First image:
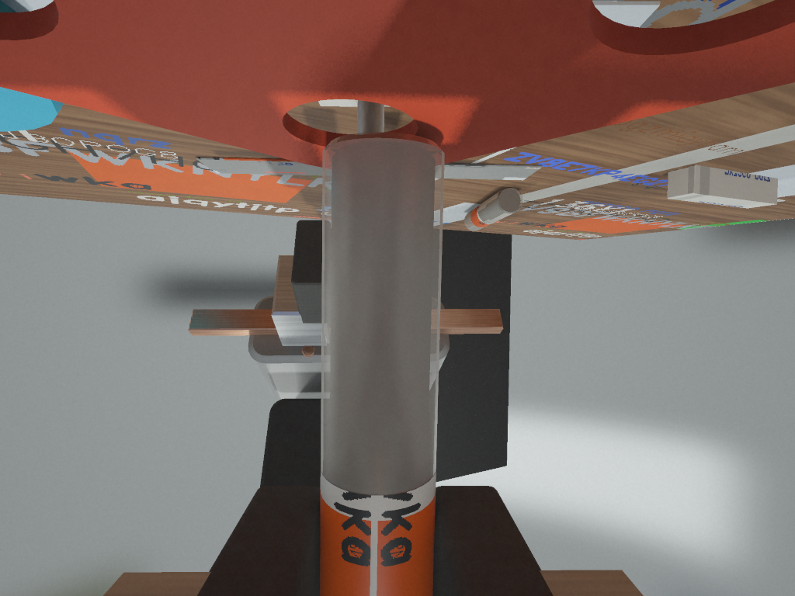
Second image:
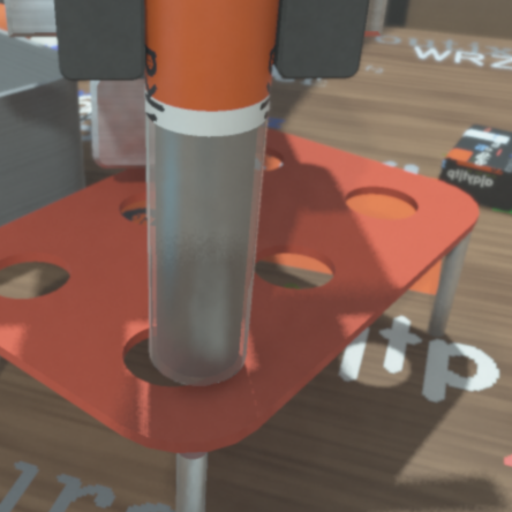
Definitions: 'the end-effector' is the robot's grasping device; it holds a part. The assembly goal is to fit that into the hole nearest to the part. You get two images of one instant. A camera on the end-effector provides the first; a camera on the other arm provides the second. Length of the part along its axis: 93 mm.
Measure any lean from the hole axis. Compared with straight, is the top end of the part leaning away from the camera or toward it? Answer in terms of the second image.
Toward
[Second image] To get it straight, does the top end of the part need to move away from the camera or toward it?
Away
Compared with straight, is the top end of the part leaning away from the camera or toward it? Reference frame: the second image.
Toward
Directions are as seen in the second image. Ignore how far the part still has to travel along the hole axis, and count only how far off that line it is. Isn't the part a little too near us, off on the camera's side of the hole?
Yes
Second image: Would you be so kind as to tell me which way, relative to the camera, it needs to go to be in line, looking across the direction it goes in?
Away from the camera
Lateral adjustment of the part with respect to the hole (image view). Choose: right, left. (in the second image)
Left
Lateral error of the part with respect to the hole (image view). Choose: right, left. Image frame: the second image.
Right
